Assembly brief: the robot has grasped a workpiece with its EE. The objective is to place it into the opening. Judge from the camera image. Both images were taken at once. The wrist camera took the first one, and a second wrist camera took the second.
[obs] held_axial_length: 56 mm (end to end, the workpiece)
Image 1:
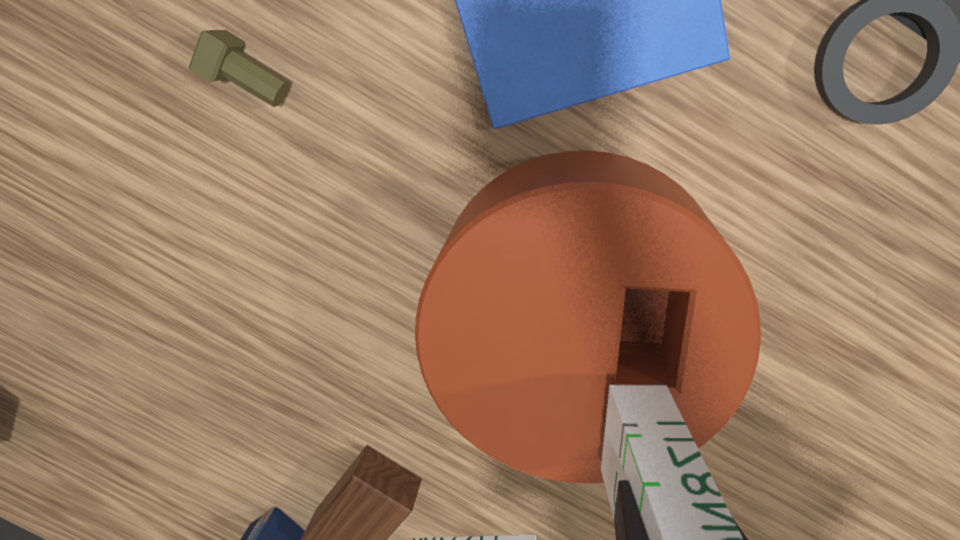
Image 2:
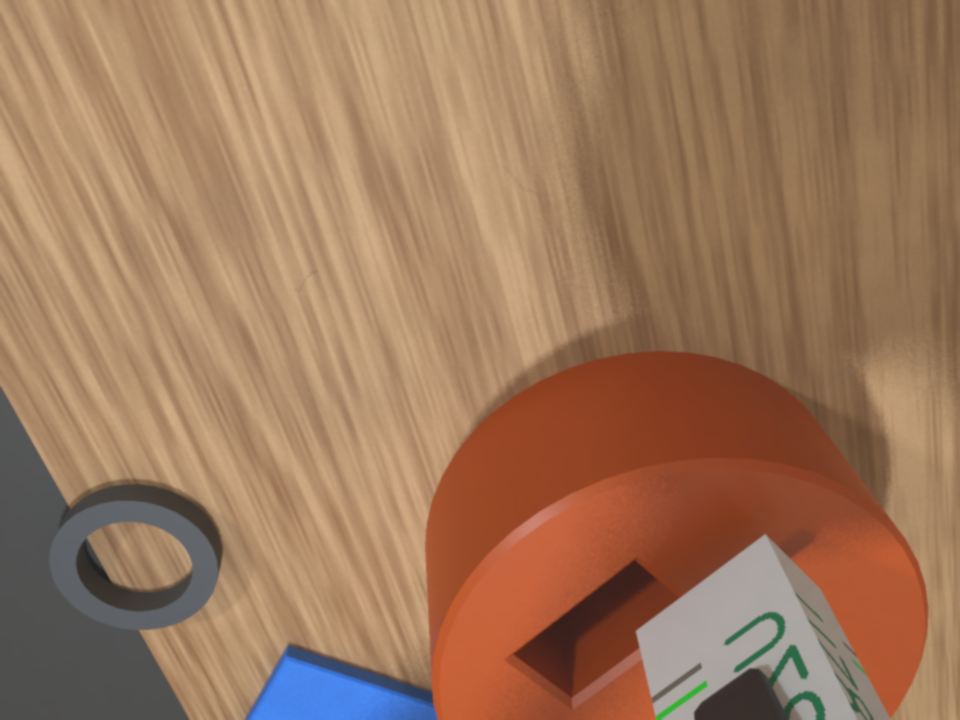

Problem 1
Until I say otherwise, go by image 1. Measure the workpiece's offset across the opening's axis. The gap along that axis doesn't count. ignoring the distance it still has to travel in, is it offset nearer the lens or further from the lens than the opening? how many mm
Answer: further from the lens, 21.8 mm
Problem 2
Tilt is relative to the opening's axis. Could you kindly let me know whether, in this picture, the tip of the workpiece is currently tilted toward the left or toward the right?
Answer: The tip is tilted toward the left.
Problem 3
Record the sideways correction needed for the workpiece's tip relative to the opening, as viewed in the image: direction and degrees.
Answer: Right, 6°
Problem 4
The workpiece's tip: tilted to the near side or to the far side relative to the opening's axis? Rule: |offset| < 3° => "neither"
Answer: neither
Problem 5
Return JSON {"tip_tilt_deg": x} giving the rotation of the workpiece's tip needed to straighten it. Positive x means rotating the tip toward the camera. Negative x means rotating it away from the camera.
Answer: {"tip_tilt_deg": -2}
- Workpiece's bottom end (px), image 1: (632, 428)
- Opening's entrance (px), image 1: (651, 341)
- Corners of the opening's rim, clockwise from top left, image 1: (626, 290), (691, 294), (676, 390), (615, 386)
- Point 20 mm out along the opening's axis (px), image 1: (662, 379)
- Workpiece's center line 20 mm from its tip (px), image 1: (649, 476)
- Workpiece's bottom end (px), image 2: (727, 609)
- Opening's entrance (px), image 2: (603, 636)
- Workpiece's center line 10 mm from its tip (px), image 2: (740, 645)
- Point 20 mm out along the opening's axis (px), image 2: (625, 716)
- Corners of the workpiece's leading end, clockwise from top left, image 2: (635, 630), (765, 533), (820, 588), (691, 680)
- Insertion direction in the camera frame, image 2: [-0.08, -0.46, 0.89]
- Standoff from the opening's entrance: 9.4 mm
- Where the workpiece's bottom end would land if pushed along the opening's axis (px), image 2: (712, 576)
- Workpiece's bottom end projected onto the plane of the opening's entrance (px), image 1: (629, 409)
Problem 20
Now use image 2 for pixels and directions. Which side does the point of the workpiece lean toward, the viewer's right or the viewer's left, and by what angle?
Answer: The viewer's right, 3°
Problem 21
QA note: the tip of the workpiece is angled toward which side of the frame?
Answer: Right
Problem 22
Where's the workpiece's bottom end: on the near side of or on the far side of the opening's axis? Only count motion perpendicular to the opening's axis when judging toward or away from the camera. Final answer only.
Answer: Near side
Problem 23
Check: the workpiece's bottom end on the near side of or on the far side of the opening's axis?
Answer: Near side
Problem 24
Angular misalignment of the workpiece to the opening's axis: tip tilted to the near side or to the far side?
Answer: Far side
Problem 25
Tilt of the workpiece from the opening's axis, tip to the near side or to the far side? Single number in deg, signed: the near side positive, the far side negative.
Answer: -6
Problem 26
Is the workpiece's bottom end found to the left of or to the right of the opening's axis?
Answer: Right
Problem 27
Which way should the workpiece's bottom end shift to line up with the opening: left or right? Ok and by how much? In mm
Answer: Left, 23.5 mm
